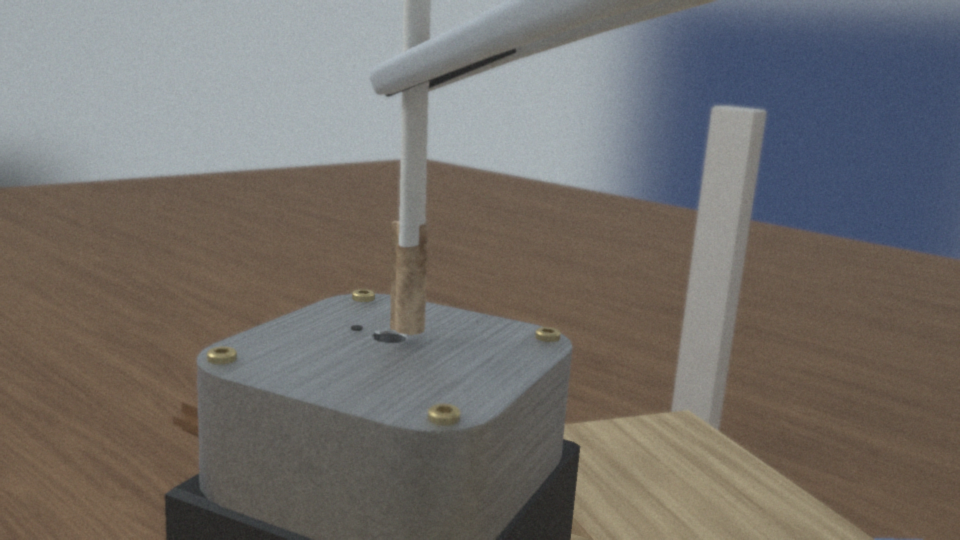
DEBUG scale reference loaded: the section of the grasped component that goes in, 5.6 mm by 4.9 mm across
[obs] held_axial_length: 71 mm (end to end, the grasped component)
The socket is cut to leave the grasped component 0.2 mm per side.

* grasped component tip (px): [410, 330]
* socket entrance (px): [390, 336]
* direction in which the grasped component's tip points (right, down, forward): [-0.04, 0.97, 0.23]
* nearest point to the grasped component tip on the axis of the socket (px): [390, 327]
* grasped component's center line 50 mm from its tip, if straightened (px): [425, 10]
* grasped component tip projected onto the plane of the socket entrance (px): [409, 340]
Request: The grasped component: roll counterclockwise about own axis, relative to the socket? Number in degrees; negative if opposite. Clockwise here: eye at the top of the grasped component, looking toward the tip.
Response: 14
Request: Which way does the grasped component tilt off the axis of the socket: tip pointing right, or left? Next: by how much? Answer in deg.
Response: right, 1°
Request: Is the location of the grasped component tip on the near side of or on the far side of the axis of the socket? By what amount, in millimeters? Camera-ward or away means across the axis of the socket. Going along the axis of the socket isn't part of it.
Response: near side, 1.3 mm
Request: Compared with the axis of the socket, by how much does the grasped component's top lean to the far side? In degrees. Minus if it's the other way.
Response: 2
